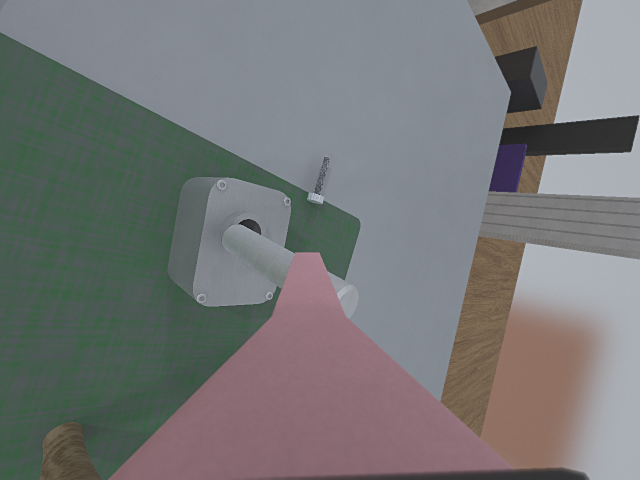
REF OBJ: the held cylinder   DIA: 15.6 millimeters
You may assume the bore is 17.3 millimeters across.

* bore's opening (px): (247, 234)
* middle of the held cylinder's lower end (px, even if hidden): (234, 237)
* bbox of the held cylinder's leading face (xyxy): [223, 226, 245, 249]
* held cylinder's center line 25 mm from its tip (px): (260, 253)
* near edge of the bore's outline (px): (234, 229)
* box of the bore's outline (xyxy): [233, 219, 261, 249]
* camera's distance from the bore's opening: 16.6 cm
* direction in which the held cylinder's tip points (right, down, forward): [-0.69, -0.31, 0.66]
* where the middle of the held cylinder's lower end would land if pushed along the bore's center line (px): (232, 236)

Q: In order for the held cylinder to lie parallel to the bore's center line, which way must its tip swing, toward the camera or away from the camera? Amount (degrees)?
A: 5° away

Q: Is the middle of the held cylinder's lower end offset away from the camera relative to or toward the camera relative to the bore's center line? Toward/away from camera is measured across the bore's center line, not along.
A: toward

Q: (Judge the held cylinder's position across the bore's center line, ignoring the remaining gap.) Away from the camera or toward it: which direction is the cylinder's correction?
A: Away from the camera.

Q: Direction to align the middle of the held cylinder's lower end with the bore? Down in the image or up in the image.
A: up

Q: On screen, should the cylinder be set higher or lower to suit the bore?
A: higher

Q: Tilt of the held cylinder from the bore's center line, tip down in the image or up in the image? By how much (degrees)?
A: 8° up
